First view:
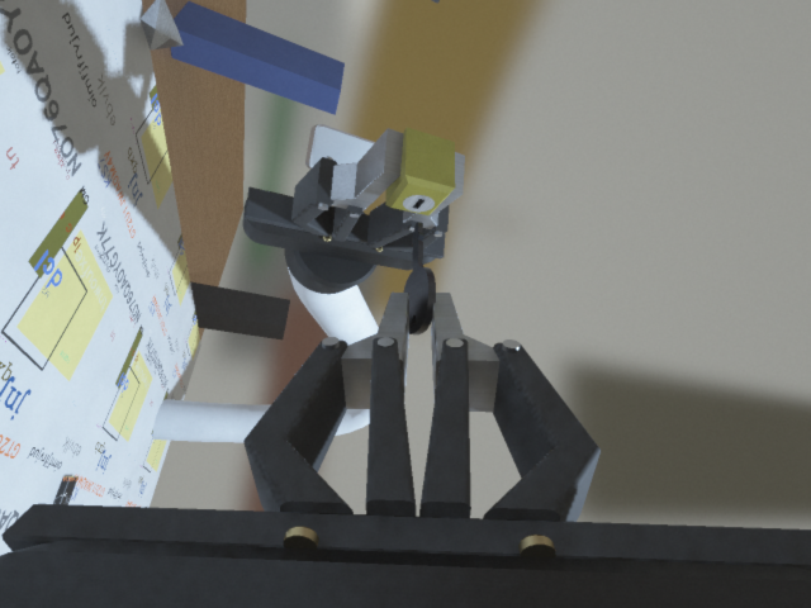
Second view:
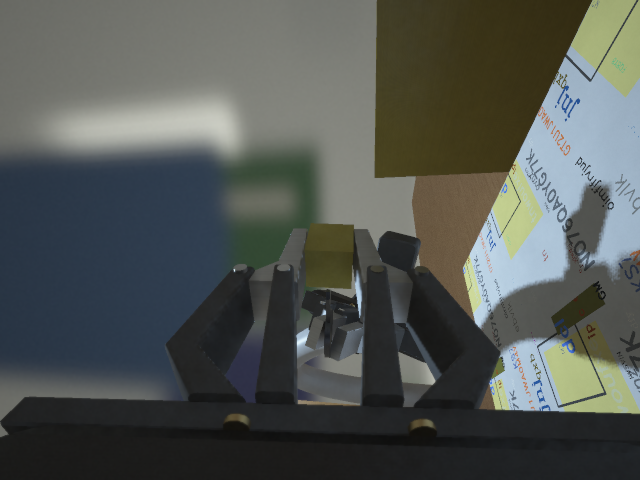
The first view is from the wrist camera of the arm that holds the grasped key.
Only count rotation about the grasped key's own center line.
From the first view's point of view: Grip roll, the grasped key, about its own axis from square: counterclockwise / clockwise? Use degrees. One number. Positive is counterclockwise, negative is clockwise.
-23.9
